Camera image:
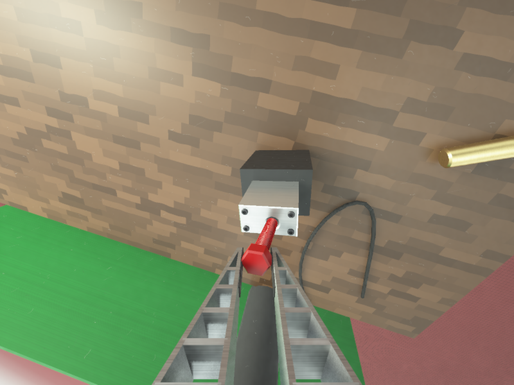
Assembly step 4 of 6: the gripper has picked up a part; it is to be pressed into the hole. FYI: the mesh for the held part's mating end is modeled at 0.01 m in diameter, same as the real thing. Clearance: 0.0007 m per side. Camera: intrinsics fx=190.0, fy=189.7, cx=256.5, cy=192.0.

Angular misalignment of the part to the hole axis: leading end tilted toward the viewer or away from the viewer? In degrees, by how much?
10° away
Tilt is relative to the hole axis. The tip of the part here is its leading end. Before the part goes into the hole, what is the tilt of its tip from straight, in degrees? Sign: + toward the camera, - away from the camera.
-10°
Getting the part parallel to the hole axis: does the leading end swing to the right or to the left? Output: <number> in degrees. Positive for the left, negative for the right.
5
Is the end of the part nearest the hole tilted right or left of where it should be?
right
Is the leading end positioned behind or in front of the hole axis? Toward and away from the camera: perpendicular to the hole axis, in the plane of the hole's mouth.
In front
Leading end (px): [272, 223]
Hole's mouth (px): [272, 223]
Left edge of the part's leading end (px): [266, 221]
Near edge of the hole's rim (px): [273, 218]
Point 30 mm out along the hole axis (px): [267, 247]
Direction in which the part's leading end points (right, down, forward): [0.25, -0.26, 0.93]
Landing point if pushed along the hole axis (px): [272, 221]
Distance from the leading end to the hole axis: 2 mm
